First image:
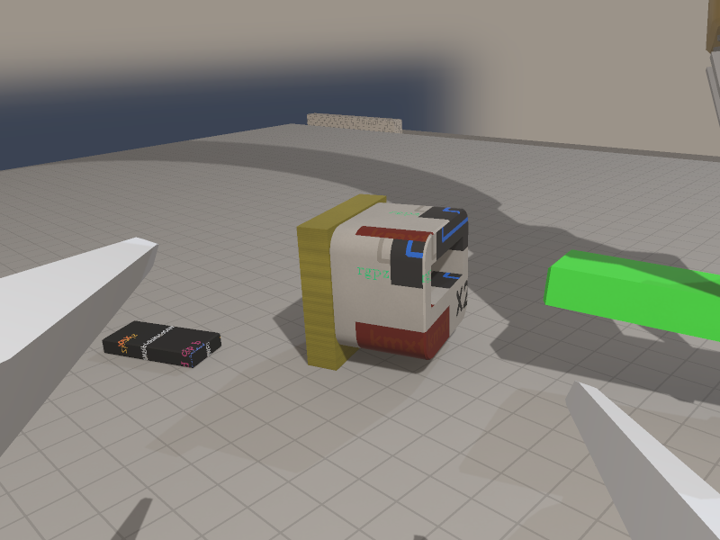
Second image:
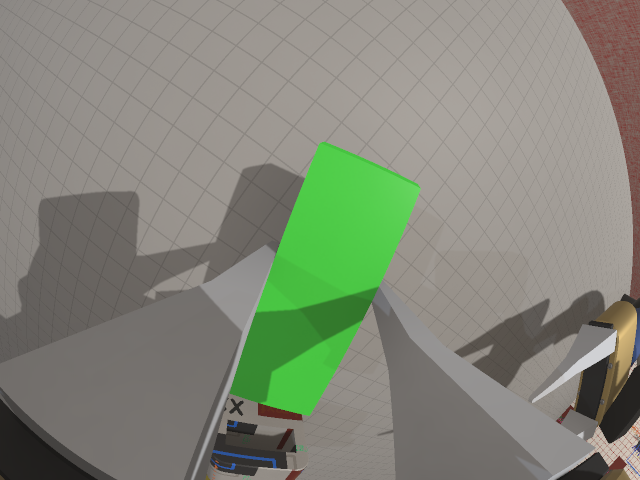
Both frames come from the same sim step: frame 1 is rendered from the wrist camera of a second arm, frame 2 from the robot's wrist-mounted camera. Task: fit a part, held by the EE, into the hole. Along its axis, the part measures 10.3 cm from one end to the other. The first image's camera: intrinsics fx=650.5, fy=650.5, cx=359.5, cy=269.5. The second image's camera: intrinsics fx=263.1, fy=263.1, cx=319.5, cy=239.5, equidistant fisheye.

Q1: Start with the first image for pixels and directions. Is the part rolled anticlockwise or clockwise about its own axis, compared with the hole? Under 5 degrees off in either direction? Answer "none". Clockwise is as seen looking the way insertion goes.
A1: clockwise

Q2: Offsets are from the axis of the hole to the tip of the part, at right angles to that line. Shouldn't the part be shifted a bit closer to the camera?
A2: Yes

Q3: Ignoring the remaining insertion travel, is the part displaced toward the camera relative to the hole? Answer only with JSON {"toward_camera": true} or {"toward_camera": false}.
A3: {"toward_camera": false}

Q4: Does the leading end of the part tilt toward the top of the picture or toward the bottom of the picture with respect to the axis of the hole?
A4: up

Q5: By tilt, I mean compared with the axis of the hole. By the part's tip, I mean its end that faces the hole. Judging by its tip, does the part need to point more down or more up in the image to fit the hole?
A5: down

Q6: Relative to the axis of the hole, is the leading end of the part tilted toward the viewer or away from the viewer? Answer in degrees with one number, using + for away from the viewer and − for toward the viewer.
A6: 1

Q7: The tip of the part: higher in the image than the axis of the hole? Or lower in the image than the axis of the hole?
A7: higher
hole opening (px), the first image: (448, 270)
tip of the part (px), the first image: (556, 274)
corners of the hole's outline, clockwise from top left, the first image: (430, 265), (463, 236), (462, 274), (431, 308)
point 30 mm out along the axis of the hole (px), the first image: (524, 279)
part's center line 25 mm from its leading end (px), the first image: (627, 288)
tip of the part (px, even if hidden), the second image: (270, 396)
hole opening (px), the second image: (261, 437)
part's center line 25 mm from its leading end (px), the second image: (288, 356)
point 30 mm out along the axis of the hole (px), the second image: (274, 408)
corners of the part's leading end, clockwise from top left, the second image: (237, 377), (305, 397), (305, 415), (231, 394)
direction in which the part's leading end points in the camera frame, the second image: [-0.37, 0.92, 0.15]
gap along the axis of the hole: 40.4 mm
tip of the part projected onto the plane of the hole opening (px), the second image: (253, 438)
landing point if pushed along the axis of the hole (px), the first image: (451, 263)

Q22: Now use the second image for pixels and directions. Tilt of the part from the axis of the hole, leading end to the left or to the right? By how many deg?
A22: 2 degrees left

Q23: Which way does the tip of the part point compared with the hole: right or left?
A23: Left
